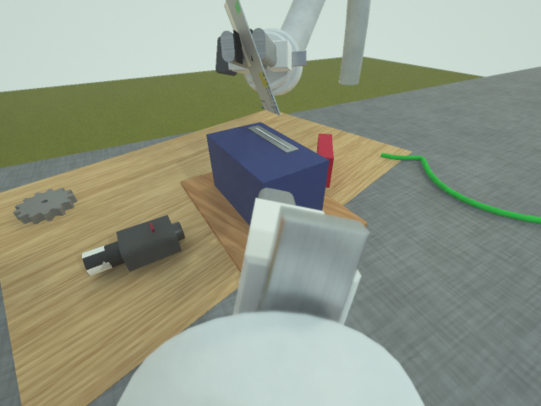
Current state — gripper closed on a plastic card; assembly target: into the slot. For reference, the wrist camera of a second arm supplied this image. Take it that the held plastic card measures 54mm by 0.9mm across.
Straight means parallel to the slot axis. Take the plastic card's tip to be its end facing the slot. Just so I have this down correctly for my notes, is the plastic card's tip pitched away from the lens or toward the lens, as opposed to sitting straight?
Toward
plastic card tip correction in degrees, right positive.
-21
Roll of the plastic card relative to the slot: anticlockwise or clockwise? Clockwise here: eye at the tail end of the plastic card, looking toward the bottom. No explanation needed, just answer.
Clockwise
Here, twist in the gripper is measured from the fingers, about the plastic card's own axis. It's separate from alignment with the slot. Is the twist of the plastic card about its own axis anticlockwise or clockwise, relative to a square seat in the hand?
Anticlockwise
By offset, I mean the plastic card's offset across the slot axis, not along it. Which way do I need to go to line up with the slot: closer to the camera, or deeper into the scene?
Closer to the camera.
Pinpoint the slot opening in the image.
(271, 137)
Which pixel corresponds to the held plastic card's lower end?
(271, 112)
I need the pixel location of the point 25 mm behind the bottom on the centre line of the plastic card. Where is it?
(260, 82)
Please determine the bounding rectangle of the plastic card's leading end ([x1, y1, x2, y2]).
[264, 109, 280, 115]
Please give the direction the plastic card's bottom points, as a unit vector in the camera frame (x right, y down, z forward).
[0.37, 0.80, 0.48]
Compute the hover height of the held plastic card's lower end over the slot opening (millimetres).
19.6 mm
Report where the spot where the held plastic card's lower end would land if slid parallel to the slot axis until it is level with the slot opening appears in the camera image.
(272, 133)
